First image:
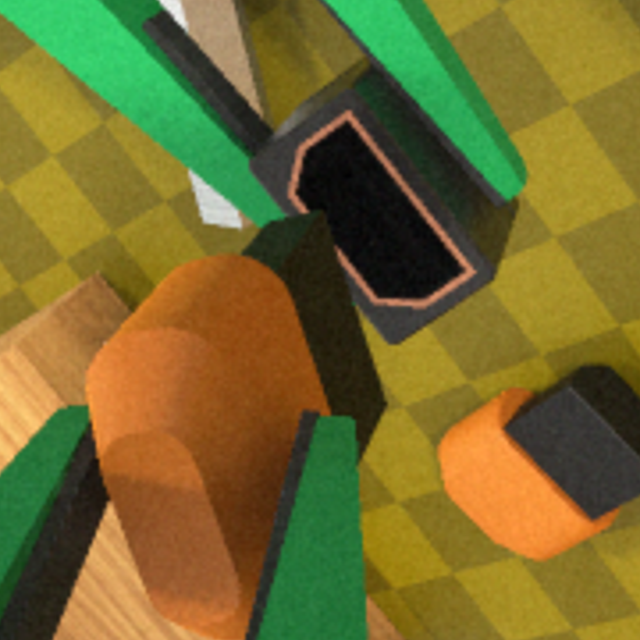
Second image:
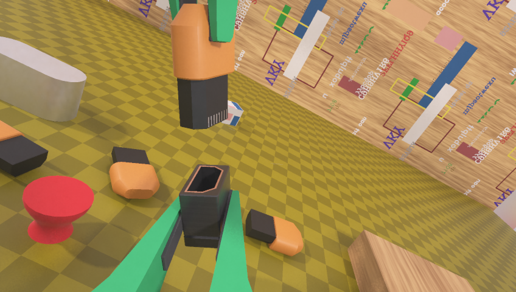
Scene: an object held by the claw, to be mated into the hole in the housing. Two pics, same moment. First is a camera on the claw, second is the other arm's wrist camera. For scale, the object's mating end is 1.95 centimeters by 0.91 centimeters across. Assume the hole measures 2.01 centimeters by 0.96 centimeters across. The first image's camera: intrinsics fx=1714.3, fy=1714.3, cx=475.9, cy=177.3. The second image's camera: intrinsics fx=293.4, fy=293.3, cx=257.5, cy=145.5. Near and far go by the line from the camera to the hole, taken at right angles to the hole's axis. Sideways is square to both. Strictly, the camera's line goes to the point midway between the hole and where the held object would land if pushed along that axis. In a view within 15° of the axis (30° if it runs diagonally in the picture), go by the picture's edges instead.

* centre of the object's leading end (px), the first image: (310,317)
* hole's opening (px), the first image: (371,221)
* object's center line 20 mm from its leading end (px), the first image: (247,414)
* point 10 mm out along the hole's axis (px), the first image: (352,253)
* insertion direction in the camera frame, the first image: [0.13, -0.29, 0.95]
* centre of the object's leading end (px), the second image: (207,121)
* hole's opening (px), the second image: (206,178)
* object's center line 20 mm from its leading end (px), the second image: (206,65)
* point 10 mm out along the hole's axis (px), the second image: (204,155)
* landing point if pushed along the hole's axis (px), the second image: (211,178)
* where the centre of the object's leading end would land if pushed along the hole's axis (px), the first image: (359,233)

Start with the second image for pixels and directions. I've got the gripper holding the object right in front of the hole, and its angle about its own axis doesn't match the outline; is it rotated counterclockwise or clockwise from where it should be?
It's rotated 21° clockwise from where it should be.

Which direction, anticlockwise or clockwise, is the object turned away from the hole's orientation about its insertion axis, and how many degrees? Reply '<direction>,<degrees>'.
clockwise,21

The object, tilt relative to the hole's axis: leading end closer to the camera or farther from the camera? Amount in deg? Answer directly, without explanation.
1° farther

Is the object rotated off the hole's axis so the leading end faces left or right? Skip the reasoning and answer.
left

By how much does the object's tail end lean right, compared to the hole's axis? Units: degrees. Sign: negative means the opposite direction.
2
